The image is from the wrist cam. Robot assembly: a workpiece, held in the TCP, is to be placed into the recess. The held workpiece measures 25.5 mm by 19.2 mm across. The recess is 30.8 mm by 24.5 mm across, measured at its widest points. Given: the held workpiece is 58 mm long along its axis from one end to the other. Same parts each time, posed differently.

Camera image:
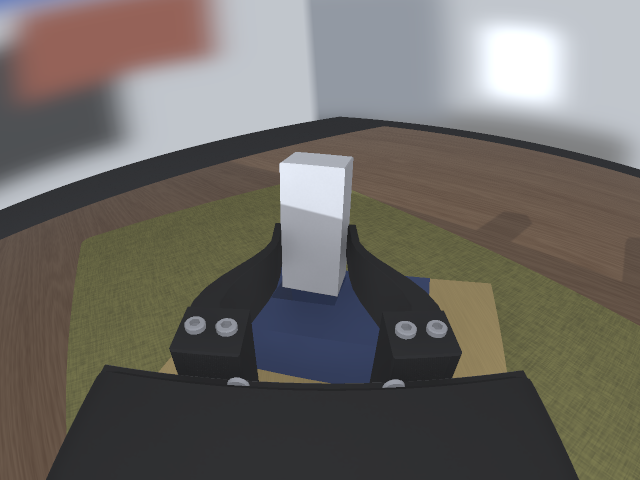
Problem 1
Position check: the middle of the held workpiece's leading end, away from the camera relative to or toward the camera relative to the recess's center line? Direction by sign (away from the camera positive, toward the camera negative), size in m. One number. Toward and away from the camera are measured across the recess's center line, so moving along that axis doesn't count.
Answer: -0.002

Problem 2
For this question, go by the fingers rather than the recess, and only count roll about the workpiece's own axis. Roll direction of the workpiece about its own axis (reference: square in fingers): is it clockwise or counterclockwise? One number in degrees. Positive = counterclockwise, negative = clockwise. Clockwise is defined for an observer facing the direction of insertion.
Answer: -15

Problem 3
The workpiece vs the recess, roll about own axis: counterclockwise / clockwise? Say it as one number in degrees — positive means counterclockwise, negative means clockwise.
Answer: 2

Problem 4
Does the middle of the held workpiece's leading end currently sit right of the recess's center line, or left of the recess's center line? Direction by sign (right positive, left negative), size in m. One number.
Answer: 0.003

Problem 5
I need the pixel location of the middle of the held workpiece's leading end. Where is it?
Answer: x=315, y=280

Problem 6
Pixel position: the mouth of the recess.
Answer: x=309, y=286

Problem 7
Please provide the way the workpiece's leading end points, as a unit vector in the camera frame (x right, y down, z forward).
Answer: [-0.02, 0.88, 0.47]

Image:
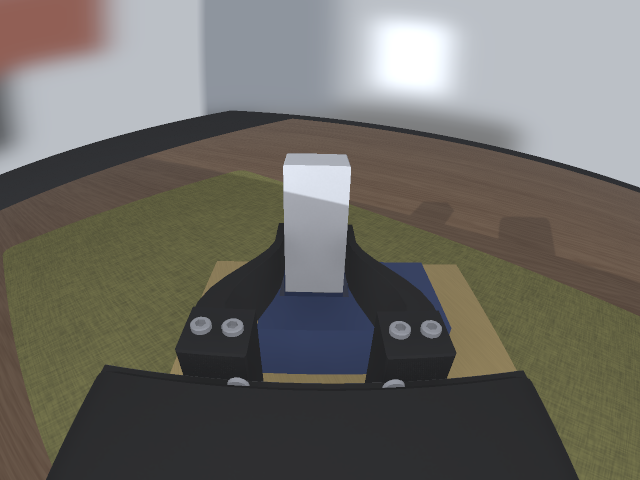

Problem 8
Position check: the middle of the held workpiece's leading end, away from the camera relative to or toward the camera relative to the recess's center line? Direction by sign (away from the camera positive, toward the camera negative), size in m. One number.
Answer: 0.000

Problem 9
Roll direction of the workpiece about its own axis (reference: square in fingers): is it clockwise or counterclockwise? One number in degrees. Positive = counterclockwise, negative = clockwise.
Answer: 0

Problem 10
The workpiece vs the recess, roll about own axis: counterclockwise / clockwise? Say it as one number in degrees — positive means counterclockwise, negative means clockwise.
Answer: 0

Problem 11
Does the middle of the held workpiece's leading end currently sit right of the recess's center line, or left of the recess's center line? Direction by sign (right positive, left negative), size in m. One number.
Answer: 0.000

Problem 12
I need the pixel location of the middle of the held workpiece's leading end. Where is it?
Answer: x=314, y=280

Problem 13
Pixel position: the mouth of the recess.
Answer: x=314, y=280

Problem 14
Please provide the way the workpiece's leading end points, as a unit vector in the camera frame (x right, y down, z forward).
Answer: [-0.02, 0.88, 0.47]

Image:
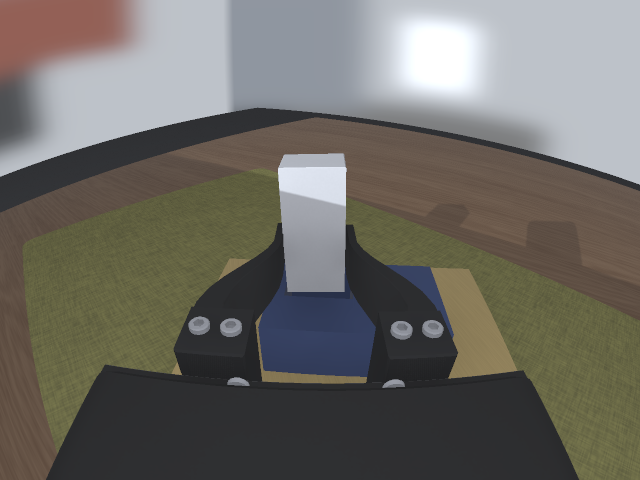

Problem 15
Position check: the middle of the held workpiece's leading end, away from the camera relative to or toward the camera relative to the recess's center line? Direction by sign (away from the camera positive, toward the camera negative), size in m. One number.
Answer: 0.000

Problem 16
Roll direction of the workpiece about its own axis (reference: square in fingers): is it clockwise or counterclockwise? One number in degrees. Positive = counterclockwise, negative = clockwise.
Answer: -2

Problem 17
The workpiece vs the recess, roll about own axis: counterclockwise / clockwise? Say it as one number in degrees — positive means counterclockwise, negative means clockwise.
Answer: 2

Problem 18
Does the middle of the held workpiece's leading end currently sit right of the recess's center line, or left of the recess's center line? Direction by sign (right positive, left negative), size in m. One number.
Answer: -0.002

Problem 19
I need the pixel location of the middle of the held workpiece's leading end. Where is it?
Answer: x=316, y=280

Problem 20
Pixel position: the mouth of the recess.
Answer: x=319, y=281

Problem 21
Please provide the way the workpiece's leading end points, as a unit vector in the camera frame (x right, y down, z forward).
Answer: [0.03, 0.87, 0.50]

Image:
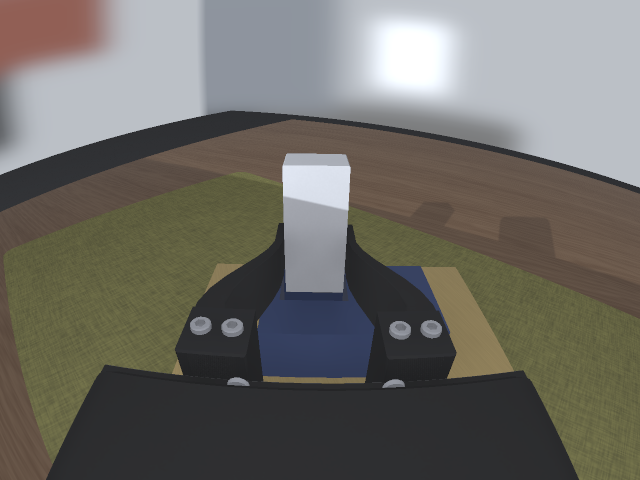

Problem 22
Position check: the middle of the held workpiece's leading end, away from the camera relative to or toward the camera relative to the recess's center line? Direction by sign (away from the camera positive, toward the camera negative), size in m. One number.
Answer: 0.000

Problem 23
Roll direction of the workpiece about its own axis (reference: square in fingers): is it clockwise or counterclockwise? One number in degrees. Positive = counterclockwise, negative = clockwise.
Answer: 0

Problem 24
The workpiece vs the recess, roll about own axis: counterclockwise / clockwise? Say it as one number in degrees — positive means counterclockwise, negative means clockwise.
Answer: 0

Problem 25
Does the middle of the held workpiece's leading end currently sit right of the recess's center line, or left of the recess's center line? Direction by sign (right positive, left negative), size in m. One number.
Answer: 0.000

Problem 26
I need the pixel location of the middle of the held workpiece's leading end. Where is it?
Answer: x=314, y=280

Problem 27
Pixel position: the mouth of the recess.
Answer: x=314, y=284

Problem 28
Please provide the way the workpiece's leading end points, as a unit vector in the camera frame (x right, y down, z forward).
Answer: [-0.01, 0.88, 0.48]

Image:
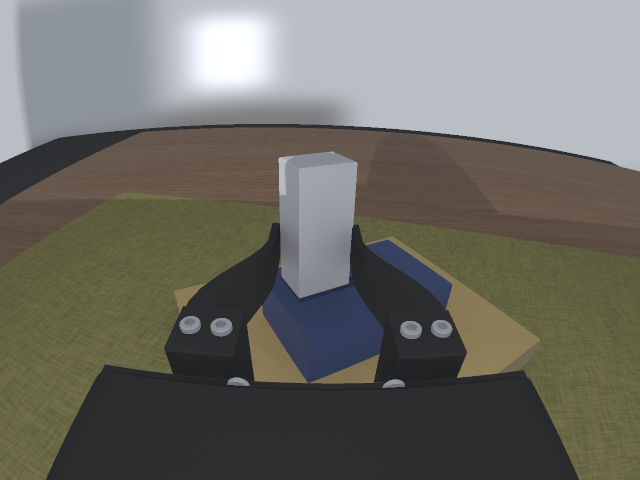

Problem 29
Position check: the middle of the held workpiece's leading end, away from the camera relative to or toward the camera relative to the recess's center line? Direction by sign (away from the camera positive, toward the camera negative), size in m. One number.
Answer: -0.001

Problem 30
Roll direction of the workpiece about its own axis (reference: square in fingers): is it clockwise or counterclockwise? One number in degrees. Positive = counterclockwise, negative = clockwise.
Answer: 28

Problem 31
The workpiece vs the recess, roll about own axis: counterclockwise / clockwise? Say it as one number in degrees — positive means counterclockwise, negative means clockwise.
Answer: 0

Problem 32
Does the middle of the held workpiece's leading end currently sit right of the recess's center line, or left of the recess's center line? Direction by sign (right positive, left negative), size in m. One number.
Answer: -0.001

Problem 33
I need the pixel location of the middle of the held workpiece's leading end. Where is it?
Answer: x=314, y=280

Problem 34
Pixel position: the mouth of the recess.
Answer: x=317, y=279

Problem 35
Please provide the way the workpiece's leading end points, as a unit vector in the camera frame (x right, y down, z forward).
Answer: [-0.02, 0.88, 0.47]

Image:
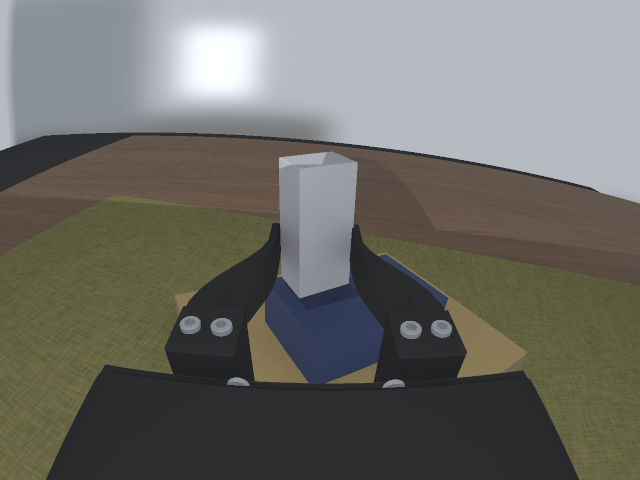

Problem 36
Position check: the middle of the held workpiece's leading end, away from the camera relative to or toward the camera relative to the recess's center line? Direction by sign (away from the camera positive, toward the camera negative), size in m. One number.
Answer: -0.005

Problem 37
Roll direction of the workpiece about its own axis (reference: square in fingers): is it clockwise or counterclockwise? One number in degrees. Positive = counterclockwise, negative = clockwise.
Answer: 28

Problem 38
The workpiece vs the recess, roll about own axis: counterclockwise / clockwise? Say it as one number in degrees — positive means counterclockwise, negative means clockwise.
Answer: -2

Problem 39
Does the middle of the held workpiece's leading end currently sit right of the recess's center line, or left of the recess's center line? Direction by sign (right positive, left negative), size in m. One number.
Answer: -0.004

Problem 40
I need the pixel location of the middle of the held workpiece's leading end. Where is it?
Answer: x=314, y=280

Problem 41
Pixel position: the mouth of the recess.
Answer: x=322, y=289

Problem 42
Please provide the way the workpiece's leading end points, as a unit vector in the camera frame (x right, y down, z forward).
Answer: [-0.02, 0.88, 0.47]

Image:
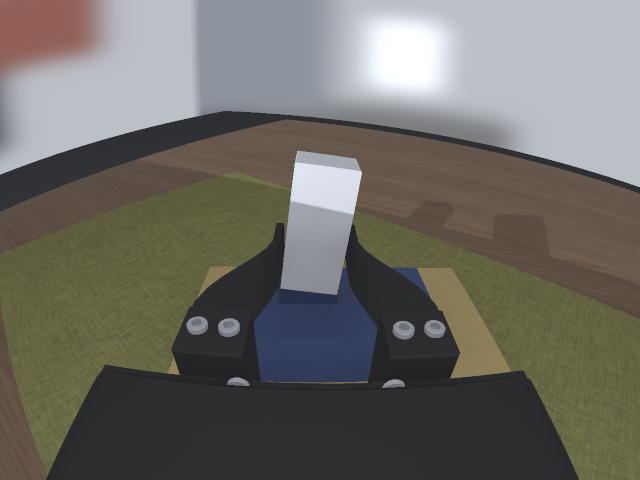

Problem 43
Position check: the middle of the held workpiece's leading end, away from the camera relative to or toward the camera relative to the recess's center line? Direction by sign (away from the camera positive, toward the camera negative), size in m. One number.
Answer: 0.003

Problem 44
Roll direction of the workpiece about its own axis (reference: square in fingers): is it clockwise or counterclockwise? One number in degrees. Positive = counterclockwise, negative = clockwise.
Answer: 0

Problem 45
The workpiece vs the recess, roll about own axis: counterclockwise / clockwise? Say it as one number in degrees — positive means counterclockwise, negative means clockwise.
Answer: -1

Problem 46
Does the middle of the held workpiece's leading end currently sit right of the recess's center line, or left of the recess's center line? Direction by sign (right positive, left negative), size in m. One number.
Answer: 0.000

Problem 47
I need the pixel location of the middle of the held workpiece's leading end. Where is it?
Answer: x=309, y=280

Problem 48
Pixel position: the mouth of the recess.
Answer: x=308, y=287

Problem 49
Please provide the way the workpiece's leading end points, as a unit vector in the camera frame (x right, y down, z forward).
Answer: [-0.14, 0.87, 0.47]

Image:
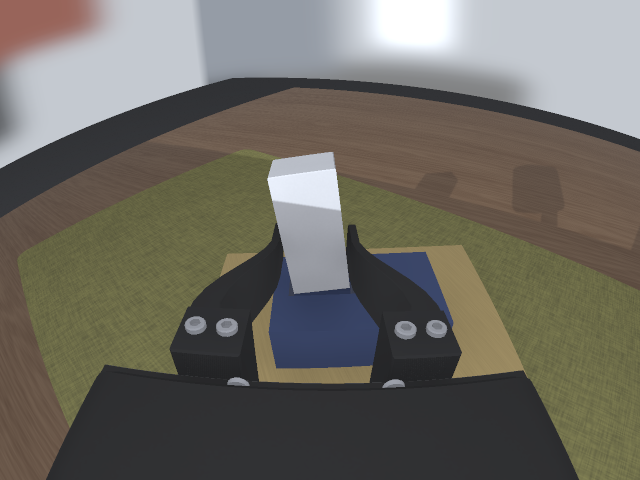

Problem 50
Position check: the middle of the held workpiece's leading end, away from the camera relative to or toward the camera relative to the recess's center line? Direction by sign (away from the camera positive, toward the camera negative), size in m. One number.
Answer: -0.003

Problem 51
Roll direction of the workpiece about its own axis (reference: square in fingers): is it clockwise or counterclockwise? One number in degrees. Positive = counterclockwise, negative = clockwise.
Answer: 0

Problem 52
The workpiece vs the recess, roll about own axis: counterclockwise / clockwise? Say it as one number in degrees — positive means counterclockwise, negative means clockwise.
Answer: 0

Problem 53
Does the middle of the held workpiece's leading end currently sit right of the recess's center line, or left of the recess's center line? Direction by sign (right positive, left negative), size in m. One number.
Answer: 0.000

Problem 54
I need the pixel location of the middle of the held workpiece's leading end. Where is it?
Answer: x=321, y=277

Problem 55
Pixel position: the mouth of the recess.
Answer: x=321, y=277

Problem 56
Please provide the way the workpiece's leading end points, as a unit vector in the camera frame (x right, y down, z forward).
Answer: [0.14, 0.82, 0.56]
